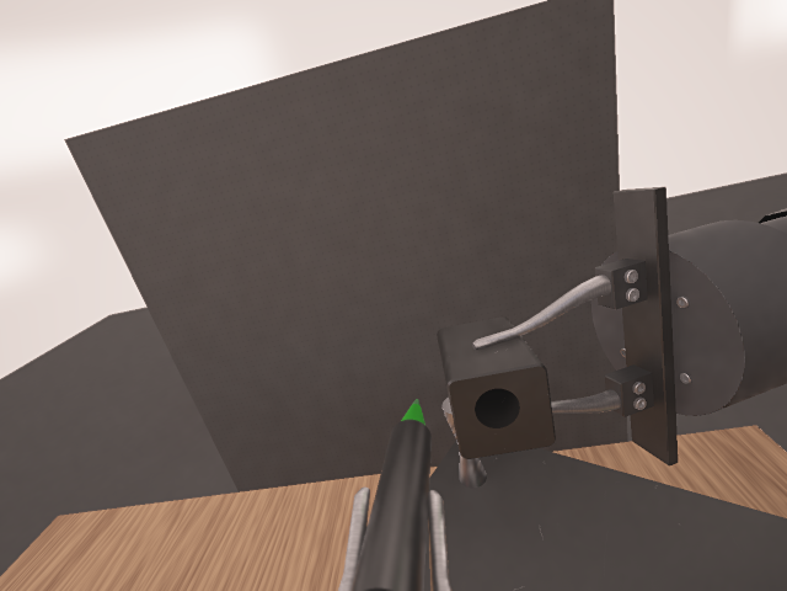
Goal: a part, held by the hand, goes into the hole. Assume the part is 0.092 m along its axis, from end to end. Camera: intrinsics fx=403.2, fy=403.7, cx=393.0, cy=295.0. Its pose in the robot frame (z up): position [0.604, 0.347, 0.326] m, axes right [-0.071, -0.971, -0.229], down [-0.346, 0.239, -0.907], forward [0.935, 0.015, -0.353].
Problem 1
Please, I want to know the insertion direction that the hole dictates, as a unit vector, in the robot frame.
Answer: [0.99, -0.08, -0.11]

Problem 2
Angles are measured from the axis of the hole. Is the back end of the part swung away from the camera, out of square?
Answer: No

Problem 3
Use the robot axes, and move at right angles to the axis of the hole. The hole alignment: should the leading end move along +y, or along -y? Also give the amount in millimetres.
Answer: -y, 27.1 mm

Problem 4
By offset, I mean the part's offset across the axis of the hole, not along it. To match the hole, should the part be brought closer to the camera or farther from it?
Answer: Farther

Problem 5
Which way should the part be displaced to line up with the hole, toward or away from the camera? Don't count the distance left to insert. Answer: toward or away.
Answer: away

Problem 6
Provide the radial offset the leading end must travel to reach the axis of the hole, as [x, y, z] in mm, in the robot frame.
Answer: [-3.3, -27.1, -9.4]

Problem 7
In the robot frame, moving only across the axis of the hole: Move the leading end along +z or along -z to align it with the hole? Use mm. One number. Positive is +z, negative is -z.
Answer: -9.4

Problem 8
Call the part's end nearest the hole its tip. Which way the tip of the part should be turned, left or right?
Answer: It should be turned to the left.

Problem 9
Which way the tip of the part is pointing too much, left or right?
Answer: It points too much to the right.

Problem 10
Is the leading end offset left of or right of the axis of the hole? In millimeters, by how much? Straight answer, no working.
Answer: Left, 27.2 mm

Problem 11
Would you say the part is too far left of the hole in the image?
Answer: Yes

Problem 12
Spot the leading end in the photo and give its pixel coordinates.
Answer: [416, 400]

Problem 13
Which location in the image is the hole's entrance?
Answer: [497, 408]

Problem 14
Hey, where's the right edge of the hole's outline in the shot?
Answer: [519, 404]

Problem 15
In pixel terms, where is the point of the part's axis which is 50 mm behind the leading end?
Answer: [403, 489]

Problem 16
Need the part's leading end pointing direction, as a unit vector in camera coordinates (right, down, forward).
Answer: [0.12, -0.17, 0.98]

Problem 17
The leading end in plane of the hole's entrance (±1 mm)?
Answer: Yes

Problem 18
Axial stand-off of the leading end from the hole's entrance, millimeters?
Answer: 0.5 mm

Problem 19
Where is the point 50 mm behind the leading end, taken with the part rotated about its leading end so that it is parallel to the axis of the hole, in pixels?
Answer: [421, 508]

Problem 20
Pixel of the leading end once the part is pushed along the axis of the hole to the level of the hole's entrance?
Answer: [416, 399]

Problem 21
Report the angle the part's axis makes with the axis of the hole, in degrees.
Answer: 7.3 degrees
